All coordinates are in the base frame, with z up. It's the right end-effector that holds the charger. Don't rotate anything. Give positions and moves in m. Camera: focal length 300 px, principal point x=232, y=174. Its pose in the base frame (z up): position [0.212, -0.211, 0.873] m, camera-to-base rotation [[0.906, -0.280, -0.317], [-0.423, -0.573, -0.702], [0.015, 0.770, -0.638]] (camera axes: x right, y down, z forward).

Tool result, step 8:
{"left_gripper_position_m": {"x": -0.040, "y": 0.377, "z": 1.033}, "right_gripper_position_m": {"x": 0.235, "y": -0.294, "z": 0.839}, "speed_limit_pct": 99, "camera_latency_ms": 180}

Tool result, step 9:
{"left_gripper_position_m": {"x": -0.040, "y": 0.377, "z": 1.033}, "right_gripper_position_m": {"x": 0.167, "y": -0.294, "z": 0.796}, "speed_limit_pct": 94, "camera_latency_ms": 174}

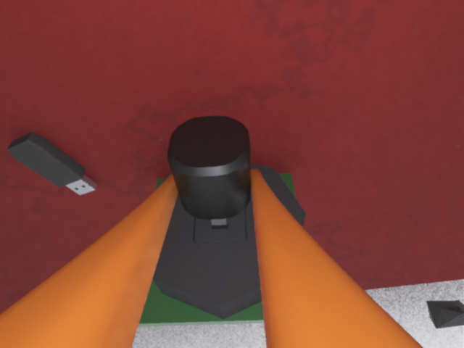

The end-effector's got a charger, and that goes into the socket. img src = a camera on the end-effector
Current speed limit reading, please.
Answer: 94%
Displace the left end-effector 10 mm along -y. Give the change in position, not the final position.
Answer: {"x": 0.000, "y": -0.010, "z": 0.000}
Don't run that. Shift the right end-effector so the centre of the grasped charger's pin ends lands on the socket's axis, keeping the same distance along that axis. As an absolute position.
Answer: {"x": 0.167, "y": -0.294, "z": 0.796}
